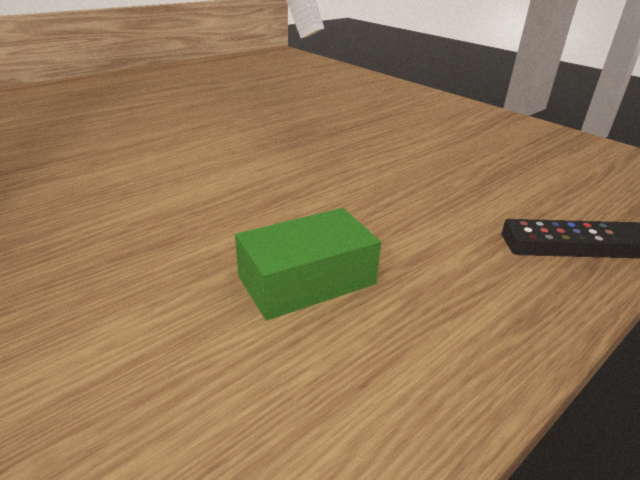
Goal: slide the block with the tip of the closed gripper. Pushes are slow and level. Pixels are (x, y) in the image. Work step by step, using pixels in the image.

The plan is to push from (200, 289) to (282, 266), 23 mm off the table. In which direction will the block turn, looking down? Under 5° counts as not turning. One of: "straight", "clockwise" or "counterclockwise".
Center of mass: (307, 259)
The line of the push goes through the center of mass.
That leaves almost no lever to turn it.
Answer: straight
